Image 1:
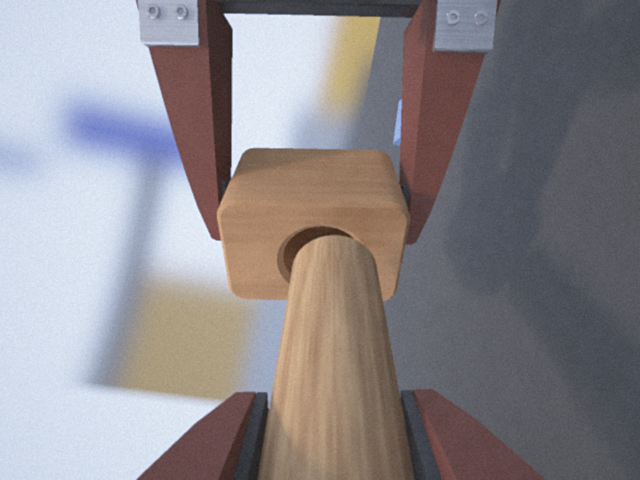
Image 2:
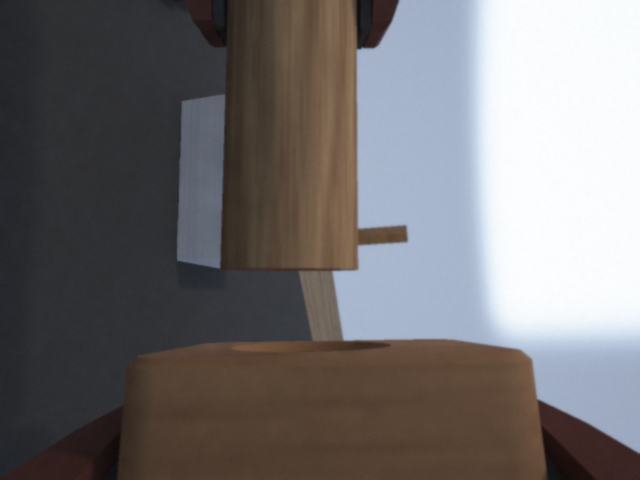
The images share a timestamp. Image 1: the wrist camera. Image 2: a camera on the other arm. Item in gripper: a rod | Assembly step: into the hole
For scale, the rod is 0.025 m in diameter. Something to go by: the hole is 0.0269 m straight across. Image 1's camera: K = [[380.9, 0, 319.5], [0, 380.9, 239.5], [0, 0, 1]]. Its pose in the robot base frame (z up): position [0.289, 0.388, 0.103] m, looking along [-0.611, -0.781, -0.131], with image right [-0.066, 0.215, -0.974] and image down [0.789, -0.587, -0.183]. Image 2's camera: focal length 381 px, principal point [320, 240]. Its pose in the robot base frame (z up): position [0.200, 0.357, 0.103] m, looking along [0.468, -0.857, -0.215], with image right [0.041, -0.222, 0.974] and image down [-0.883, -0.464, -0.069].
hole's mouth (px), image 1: [322, 262]
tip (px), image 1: [334, 272]
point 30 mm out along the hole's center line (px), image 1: [321, 332]
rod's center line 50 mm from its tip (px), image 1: [335, 429]
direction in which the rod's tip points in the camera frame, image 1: [0.03, -0.50, 0.87]
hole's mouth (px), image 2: [311, 345]
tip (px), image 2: [290, 269]
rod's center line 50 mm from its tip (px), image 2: [293, 15]
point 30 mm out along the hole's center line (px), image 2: [309, 200]
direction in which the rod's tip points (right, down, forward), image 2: [0.00, 1.00, -0.10]
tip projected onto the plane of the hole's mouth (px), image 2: [290, 348]
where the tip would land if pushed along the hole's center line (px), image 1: [333, 243]

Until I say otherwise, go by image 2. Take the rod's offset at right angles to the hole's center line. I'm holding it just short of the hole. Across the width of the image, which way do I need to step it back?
To the right.

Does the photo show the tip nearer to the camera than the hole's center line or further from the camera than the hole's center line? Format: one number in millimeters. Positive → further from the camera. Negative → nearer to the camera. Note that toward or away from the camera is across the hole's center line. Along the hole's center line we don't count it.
-8

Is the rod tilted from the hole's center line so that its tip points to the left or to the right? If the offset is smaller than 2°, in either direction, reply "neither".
neither

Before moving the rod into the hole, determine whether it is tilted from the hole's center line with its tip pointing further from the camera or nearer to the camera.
further

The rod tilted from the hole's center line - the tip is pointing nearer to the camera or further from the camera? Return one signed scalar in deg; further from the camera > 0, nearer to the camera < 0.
+6.4
